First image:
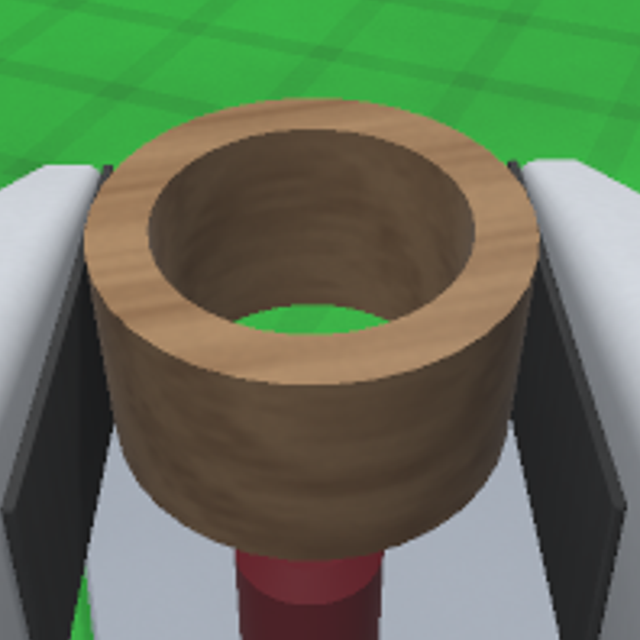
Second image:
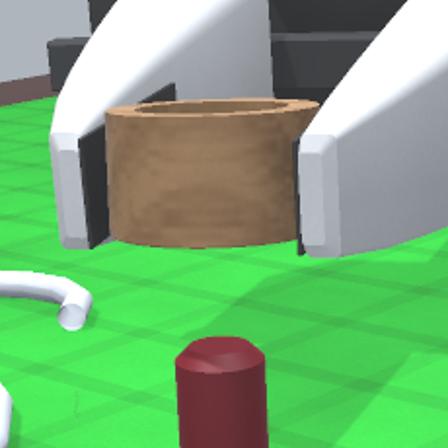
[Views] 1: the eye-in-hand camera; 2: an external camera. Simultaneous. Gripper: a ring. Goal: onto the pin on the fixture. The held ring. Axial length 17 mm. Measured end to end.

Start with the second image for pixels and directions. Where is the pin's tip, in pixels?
(219, 345)

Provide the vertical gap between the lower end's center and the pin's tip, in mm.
16 mm

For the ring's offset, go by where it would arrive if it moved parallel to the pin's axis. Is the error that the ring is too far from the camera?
Yes

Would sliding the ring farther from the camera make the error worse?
Yes

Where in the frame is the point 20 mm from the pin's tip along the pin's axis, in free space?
(212, 207)

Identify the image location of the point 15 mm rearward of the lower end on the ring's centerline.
(212, 123)

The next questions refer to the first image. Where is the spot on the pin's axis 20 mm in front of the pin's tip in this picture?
(307, 350)

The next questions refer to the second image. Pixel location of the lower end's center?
(214, 231)

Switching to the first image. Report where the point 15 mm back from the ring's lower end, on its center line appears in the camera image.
(311, 246)

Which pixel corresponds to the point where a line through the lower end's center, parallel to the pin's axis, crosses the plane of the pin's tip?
(312, 541)

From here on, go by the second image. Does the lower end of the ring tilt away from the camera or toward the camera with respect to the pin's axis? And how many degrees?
toward, 4°

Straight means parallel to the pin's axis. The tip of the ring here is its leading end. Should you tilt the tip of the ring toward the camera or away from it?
away

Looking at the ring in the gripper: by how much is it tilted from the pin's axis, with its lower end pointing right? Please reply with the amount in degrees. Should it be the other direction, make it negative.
-1

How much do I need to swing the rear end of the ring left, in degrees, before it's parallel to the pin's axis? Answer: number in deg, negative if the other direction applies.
1

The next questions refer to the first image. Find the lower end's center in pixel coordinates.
(311, 400)

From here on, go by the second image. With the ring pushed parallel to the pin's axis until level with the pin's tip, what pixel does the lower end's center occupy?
(220, 342)

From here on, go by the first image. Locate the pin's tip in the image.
(308, 528)

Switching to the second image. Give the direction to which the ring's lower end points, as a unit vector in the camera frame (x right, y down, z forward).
[0.04, 0.97, 0.26]

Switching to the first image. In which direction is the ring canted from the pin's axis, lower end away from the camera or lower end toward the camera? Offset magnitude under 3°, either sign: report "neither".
away

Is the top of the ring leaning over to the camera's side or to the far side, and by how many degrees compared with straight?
To the camera's side, 4 degrees.
